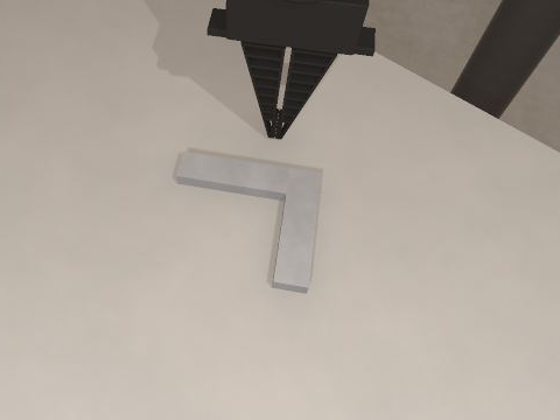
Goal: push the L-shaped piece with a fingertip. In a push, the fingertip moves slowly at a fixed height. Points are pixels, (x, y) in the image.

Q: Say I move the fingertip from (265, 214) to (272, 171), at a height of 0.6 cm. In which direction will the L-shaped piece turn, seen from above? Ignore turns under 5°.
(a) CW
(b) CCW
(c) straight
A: c
